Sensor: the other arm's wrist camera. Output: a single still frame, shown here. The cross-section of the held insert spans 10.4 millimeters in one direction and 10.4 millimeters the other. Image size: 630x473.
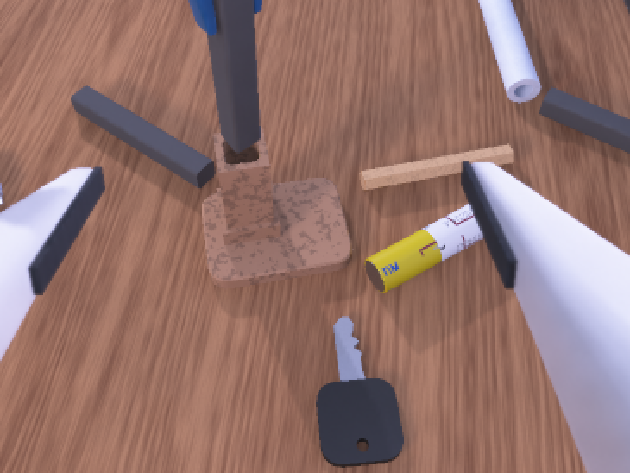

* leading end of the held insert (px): [240, 135]
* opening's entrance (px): [240, 149]
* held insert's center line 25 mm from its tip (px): [236, 92]
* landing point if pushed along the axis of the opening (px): [243, 154]
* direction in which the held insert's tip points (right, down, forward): [-0.03, 0.51, 0.86]
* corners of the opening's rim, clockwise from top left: [222, 139], [255, 134], [260, 159], [225, 164]

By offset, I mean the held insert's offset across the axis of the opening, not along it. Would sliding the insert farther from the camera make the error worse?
No
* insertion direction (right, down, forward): [0.00, 0.64, 0.77]
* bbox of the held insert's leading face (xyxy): [219, 117, 262, 154]

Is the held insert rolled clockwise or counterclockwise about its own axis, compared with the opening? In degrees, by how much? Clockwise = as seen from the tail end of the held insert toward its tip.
27° counterclockwise

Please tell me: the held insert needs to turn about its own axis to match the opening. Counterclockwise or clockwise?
clockwise

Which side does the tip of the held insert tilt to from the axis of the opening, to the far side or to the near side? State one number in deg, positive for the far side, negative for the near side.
9

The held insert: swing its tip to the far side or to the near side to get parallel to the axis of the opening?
near side

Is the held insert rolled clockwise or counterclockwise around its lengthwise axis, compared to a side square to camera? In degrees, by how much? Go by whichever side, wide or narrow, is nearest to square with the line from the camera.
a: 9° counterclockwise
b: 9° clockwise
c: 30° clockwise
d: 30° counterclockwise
d
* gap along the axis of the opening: 10.0 mm
